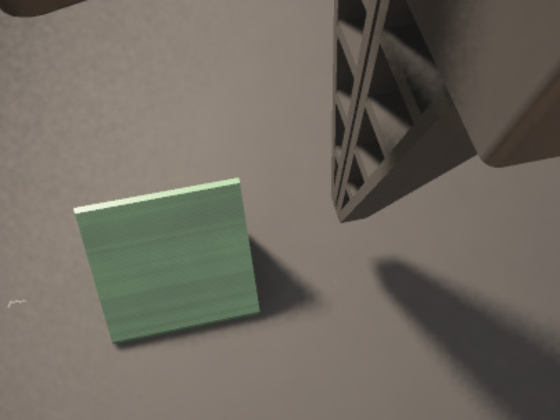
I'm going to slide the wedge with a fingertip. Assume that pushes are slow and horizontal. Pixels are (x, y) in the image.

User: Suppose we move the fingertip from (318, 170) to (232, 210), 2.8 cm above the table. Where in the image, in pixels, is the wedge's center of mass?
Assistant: (172, 256)

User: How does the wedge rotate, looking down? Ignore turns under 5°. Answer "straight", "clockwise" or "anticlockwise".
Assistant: straight
